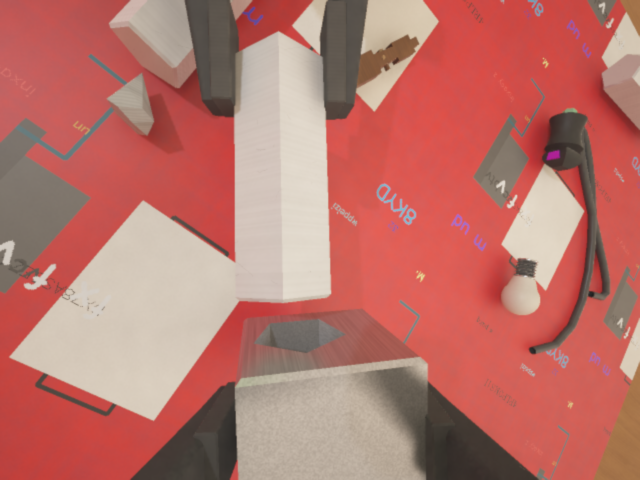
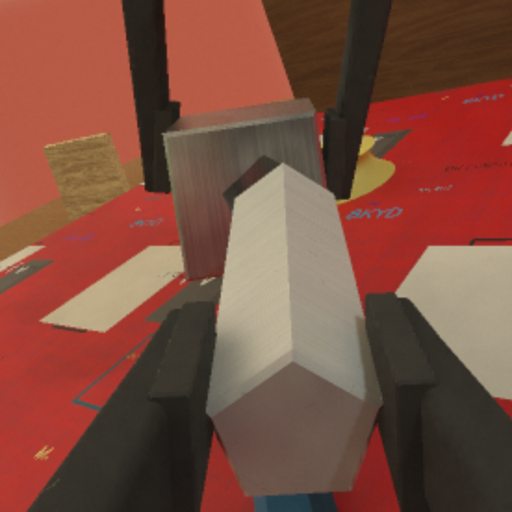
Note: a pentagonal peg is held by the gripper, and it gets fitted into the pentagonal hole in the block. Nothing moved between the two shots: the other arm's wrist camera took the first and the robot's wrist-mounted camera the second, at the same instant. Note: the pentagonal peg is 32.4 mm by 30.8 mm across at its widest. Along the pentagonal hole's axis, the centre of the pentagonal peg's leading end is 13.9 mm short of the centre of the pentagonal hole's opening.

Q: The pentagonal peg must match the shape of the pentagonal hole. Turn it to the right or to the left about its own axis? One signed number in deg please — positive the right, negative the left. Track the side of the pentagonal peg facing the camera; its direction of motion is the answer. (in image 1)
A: 6
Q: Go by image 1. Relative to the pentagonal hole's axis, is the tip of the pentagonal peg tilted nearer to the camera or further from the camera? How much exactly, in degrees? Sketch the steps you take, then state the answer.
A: Tip at (284, 297)
50 mm back along its center line: (281, 162)
If it were straight, that would be at (280, 156)
The difference has a component of 4.2 px further from the camera
At about 0.55 px/mm, that's 4.2 / 0.55 = 7.6 mm
Its back end leans asin(7.6 / 50) = 9° that way, so its tip points nearer to the camera
=> nearer, 9°
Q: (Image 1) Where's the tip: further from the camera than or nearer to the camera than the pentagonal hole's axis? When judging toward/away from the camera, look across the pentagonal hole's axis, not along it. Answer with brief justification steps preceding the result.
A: Image 1: tip at (284, 297), pentagonal hole at (299, 333)
Image 2: tip at (285, 209), pentagonal hole at (270, 201)
Let g be the gap along the axis, d the offset away from image 1's camera, and s the offset to the right in image 1
s ≈ -5.0 mm
In image 1 it looks 12.5 mm out along the axis: 0.94 g + 0.35 d + 0.01 s = 12.5
In image 2 it looks 2.5 mm out along the axis: 0.29 g + 0.96 d + 0.05 s = 2.5
Solving: g = 13.8 mm, d = -1.3 mm
=> nearer
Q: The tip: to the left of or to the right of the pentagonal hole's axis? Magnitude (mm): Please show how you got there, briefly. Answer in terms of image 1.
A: Tip at (284, 297), pentagonal hole at (299, 333)
Gap along the axis ≈ 13.9 mm
Pushed straight in, it lands at (285, 335)
Its miss has a component of 13.9 px to the left
Scale that way ≈ 2.75 px/mm
Offset = 13.9 / 2.75 = 5.1 mm
=> left, 5.1 mm
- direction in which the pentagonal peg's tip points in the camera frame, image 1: [0.03, 1.00, -0.08]
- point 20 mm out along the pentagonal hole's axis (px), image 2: (269, 220)
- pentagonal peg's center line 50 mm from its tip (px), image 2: (289, 301)
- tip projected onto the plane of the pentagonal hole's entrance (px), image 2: (284, 197)
